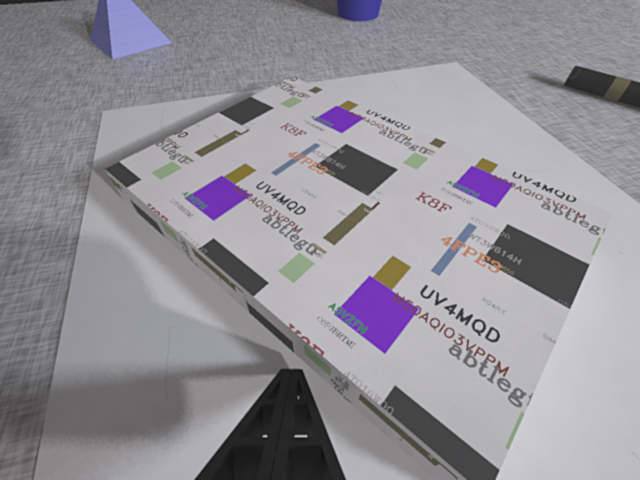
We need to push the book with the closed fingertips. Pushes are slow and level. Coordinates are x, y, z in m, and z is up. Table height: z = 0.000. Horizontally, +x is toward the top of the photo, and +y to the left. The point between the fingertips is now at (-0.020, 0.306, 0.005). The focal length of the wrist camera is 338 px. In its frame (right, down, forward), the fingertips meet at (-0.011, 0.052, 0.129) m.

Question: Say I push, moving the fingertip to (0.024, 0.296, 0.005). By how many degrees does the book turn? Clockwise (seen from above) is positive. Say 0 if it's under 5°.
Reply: 0

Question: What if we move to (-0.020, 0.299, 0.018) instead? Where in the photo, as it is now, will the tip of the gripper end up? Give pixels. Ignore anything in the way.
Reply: (310, 360)
